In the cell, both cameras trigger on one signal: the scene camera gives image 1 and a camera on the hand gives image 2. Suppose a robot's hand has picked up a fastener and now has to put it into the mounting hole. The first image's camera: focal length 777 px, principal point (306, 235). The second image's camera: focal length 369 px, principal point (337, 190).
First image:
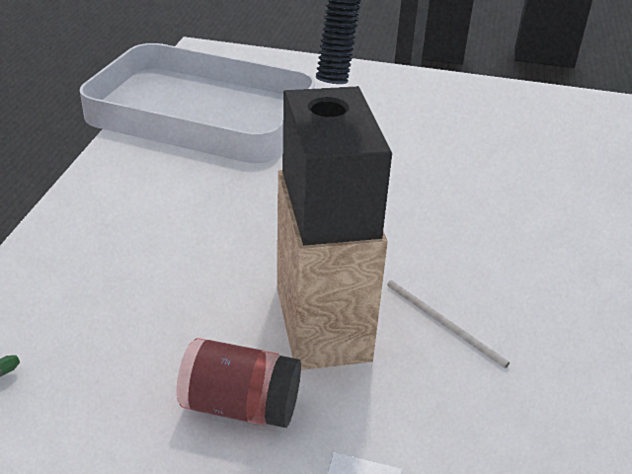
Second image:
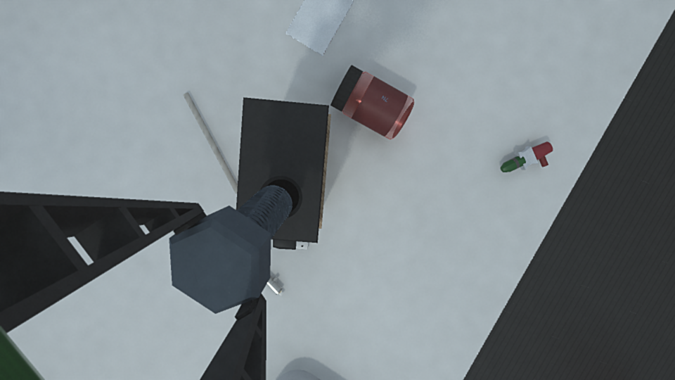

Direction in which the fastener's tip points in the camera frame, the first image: [-0.14, 0.90, 0.40]
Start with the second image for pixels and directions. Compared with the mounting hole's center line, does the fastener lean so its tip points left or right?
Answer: Right
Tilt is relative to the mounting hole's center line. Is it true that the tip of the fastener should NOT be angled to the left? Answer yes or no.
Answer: no
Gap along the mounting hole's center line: 16 mm
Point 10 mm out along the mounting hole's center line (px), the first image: (329, 91)
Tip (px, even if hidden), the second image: (274, 202)
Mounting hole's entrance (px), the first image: (328, 106)
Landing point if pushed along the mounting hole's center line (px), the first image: (330, 105)
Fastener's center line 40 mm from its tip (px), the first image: (342, 9)
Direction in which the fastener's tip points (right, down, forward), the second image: [0.13, -0.28, 0.95]
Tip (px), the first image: (331, 80)
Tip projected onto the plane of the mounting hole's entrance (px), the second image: (278, 199)
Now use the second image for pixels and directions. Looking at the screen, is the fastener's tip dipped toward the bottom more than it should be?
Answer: No
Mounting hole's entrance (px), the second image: (280, 197)
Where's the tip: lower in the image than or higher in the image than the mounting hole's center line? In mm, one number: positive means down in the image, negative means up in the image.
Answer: 1
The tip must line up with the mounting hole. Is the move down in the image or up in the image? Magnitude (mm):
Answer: Up, 1 mm
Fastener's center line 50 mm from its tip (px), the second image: (237, 243)
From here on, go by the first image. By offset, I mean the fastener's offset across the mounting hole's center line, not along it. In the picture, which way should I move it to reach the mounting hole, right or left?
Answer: left
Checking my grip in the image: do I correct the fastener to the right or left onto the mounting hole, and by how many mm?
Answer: Left, 1 mm
